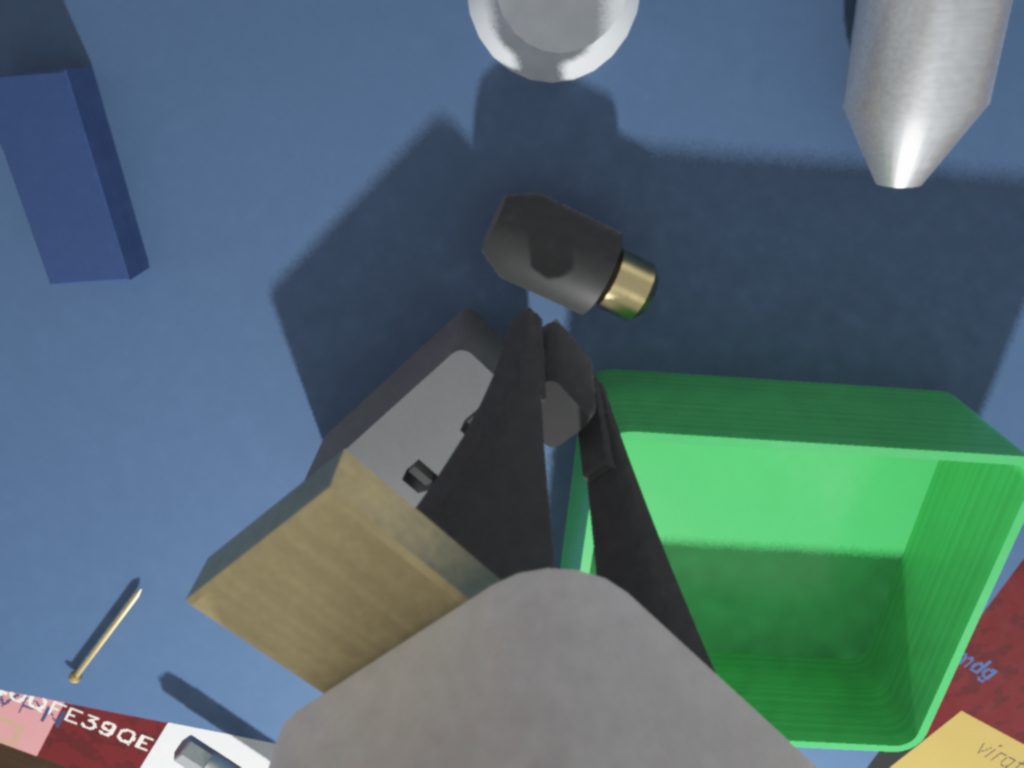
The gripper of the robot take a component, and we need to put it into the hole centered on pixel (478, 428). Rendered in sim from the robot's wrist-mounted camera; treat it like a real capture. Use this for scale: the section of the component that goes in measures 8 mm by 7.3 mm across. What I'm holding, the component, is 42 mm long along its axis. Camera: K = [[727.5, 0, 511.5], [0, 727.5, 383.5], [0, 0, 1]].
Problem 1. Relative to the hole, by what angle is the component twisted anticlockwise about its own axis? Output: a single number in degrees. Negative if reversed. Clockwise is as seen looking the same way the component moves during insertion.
-2
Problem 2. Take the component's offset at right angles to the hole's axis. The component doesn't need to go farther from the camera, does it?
Yes, it does.
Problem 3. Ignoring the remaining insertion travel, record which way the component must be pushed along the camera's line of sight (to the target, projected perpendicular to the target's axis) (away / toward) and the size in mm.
Away, 25 mm
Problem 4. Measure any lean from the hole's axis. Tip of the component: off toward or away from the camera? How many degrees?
Away, 3°
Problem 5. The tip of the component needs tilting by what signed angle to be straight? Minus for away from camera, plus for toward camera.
+3°
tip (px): (555, 339)
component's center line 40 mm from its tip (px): (552, 410)
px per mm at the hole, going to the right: 3.9
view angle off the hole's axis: 29°
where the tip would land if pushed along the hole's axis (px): (554, 337)
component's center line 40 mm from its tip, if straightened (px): (567, 420)
